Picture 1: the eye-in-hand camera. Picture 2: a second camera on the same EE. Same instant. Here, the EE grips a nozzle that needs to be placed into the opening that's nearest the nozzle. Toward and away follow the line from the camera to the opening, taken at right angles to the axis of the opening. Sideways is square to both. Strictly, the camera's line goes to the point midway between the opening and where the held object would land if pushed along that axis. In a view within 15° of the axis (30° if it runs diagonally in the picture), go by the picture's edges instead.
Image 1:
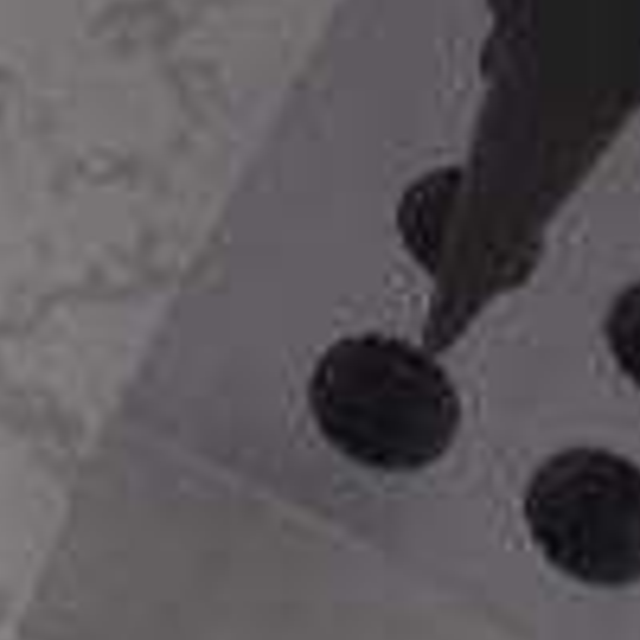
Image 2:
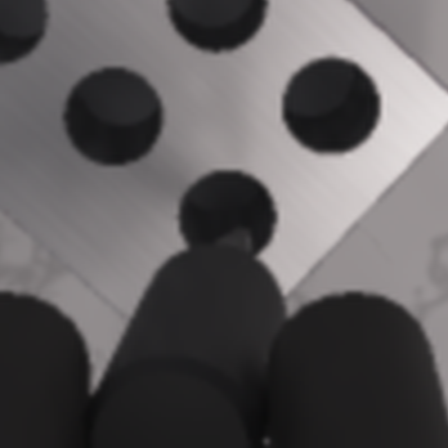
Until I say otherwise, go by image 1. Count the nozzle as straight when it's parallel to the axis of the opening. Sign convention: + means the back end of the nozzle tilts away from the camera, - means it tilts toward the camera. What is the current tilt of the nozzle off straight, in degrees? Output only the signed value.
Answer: +4
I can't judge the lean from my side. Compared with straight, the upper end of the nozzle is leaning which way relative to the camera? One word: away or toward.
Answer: away
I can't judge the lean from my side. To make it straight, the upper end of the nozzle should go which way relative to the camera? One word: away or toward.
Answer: toward
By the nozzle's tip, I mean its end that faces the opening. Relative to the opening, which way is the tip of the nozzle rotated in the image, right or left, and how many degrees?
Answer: Right, 4 degrees
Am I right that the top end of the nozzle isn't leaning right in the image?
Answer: Yes
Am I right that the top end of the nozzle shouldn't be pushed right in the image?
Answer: No
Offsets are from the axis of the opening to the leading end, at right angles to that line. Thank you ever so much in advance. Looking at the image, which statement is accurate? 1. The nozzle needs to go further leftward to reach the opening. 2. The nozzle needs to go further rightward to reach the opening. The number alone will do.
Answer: 1
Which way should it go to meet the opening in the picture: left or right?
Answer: Left
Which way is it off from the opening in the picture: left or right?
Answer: Right
